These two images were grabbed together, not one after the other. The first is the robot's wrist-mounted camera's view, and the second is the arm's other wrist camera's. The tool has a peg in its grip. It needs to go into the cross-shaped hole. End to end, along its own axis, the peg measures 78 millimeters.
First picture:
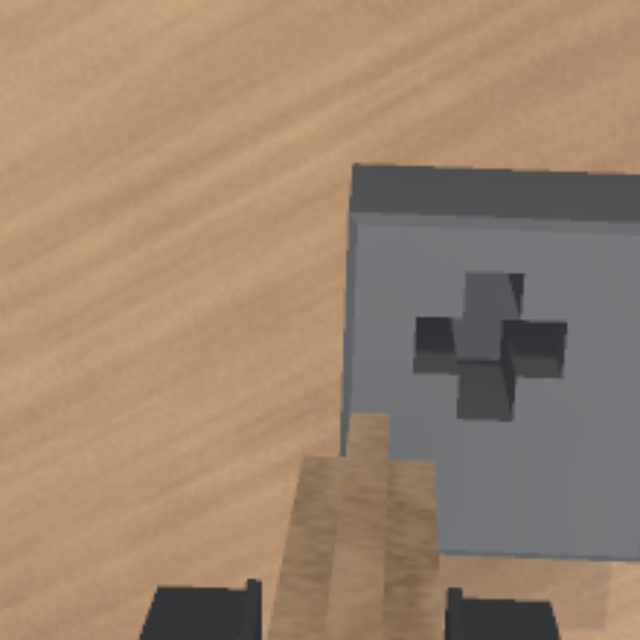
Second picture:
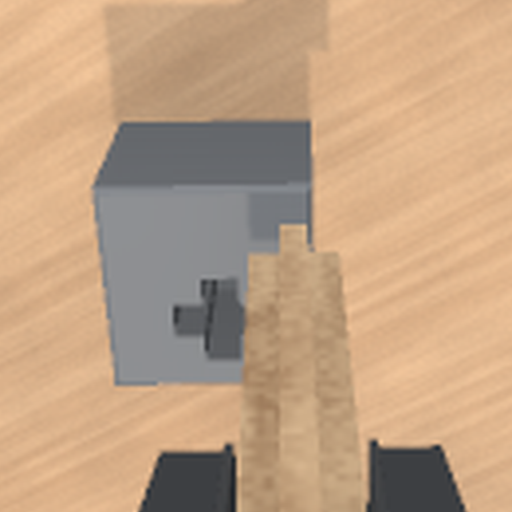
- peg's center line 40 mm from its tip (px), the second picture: (299, 438)
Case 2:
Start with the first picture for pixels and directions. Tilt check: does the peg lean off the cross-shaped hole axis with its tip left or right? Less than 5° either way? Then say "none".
none
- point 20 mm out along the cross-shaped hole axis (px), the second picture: (212, 393)
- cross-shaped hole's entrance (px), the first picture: (489, 347)
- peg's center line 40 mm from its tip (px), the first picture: (357, 620)
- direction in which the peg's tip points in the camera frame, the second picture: [-0.03, -0.48, 0.88]
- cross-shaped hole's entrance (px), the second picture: (221, 320)
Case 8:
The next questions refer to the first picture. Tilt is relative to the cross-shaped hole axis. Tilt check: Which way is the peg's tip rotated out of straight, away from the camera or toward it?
The tip is rotated 2° away from the camera.
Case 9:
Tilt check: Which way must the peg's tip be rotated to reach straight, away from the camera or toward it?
The tip must be rotated 2° toward the camera.
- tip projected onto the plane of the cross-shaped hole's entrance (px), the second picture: (294, 249)
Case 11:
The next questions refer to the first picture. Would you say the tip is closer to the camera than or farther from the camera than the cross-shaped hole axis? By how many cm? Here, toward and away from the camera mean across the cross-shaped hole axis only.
farther, 1.10 cm
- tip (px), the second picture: (294, 264)
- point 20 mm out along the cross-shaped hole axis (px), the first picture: (501, 405)
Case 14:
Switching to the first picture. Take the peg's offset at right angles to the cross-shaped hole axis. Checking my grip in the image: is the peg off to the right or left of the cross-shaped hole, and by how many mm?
Left, 13.4 mm
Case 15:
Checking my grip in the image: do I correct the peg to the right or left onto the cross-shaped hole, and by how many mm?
Right, 13.4 mm
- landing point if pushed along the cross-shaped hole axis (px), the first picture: (368, 461)
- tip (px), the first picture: (367, 477)
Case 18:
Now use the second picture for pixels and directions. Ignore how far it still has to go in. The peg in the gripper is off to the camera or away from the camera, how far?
To the camera, 13.8 mm.
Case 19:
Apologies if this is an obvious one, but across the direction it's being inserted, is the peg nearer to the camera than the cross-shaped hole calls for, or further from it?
nearer
